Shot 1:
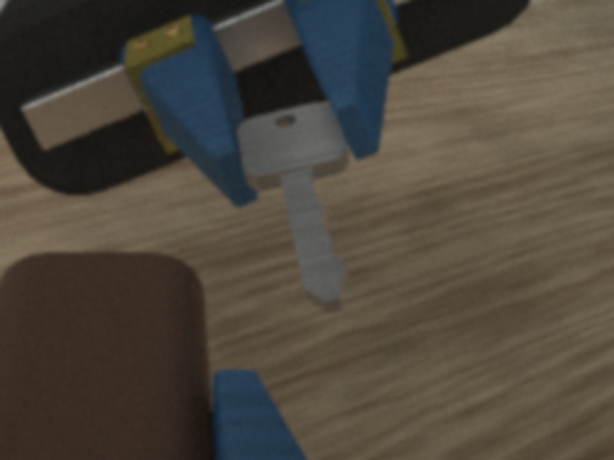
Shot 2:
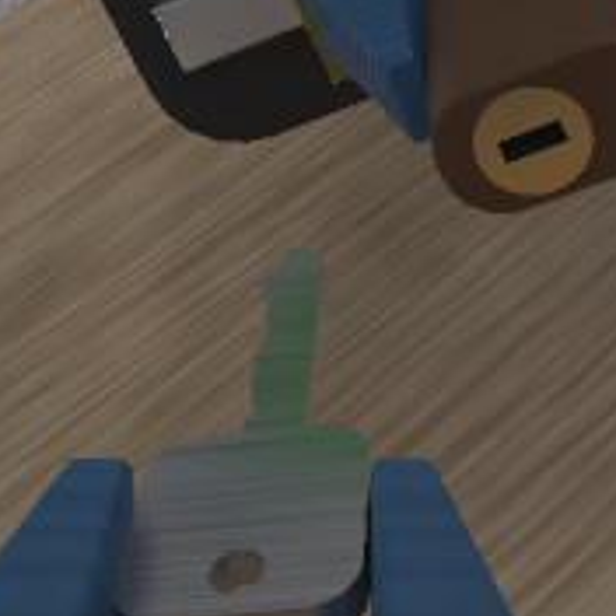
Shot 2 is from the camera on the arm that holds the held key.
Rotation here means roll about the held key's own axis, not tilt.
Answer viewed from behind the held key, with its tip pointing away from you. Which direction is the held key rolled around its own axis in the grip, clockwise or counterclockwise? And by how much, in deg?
9° counterclockwise

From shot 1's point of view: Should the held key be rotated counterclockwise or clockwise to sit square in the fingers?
Counterclockwise
